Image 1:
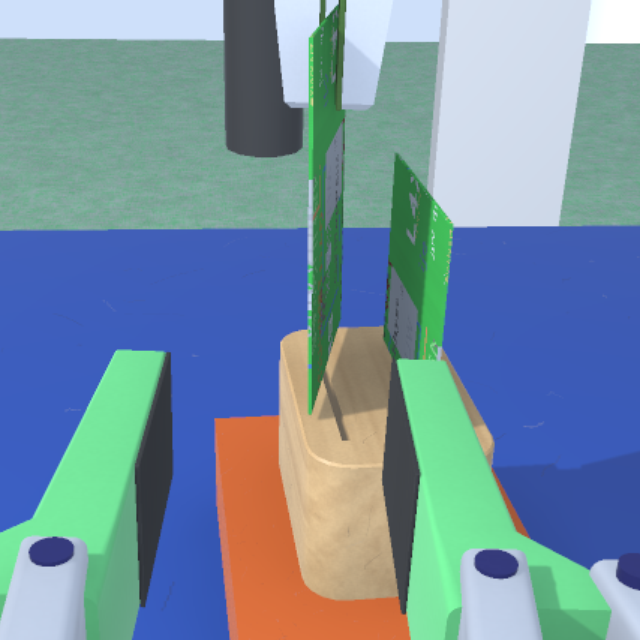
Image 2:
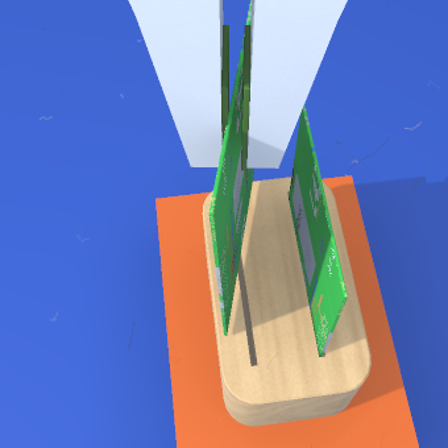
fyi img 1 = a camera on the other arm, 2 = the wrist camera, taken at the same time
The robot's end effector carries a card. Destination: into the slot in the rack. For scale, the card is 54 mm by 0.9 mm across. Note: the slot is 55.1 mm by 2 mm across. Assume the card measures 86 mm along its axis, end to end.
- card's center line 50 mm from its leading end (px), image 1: (328, 174)
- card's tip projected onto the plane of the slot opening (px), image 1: (325, 369)

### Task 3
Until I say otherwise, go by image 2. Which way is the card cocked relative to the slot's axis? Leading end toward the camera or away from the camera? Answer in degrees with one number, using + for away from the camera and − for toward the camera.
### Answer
1
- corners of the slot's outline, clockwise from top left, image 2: (227, 199), (233, 199), (257, 364), (250, 365)
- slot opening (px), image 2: (241, 276)
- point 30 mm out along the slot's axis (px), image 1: (332, 273)

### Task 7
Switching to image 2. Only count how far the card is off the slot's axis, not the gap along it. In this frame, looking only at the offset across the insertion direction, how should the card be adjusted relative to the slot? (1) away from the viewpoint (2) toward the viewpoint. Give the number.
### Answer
2

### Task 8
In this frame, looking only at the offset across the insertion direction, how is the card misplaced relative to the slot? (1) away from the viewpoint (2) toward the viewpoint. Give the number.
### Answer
1
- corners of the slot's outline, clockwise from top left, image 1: (309, 337), (316, 337), (350, 439), (341, 440)

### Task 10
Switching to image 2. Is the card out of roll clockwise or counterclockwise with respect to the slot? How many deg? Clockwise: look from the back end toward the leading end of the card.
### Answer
clockwise, 17 degrees

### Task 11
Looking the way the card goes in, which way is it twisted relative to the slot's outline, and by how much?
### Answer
Clockwise, 17°
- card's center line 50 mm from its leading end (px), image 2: (236, 177)
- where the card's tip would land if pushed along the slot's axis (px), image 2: (239, 254)

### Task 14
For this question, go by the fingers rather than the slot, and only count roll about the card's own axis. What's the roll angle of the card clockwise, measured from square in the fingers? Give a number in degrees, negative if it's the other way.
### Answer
8
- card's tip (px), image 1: (325, 362)
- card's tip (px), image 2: (239, 251)
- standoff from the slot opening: 2.1 mm
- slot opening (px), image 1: (328, 383)

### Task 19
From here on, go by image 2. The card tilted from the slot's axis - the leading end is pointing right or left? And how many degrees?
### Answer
right, 1 degree

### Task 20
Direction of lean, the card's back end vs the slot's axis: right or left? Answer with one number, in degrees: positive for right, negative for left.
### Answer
-1
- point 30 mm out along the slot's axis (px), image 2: (242, 238)
